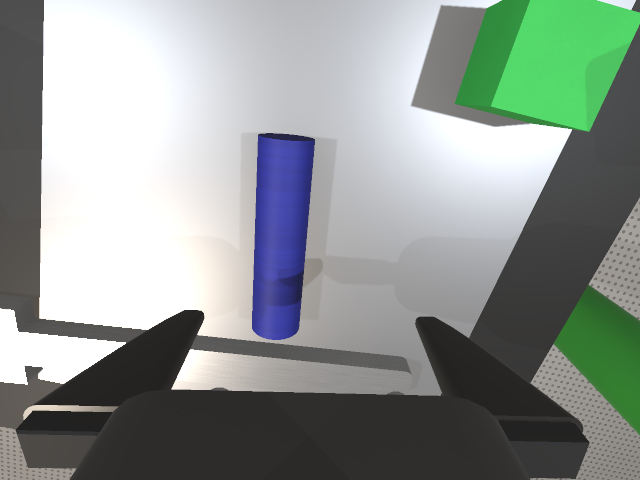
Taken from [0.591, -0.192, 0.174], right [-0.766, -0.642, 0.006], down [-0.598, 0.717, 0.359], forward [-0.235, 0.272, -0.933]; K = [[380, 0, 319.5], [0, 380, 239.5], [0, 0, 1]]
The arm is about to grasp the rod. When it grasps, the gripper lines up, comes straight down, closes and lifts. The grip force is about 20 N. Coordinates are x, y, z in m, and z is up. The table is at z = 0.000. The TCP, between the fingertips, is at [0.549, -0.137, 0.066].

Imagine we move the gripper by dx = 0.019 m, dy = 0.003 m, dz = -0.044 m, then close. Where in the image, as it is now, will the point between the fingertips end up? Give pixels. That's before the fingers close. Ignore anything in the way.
[274, 242]

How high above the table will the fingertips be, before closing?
0.021 m

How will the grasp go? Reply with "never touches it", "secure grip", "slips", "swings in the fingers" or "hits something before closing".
slips

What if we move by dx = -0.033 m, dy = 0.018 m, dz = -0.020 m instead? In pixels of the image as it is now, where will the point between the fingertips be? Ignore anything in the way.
[344, 364]
